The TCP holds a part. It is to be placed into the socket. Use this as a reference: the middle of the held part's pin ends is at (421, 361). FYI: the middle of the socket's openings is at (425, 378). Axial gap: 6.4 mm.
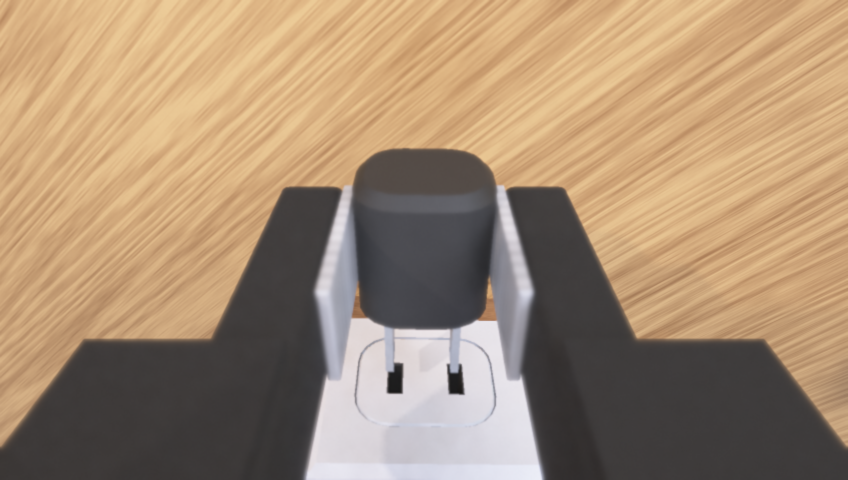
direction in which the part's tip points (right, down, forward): [-0.01, 0.84, 0.54]
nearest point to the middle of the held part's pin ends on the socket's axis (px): (426, 357)
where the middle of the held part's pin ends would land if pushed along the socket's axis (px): (420, 382)
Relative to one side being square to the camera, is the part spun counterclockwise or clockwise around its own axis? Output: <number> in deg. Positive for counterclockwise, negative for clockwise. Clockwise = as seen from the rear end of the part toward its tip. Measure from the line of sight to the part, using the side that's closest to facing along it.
1
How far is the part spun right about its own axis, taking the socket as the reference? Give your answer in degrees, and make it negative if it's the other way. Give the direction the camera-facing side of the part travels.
-1
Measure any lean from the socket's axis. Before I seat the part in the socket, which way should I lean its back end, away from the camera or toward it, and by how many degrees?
Toward the camera, by 3 degrees.
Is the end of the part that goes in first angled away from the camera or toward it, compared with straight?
toward
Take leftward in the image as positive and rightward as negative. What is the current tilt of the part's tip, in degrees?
-2°
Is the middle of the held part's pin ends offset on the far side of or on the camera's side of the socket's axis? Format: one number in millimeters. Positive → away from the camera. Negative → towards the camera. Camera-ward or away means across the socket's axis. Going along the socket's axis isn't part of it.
-1.1
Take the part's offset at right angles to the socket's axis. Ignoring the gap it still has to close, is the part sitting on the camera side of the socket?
Yes
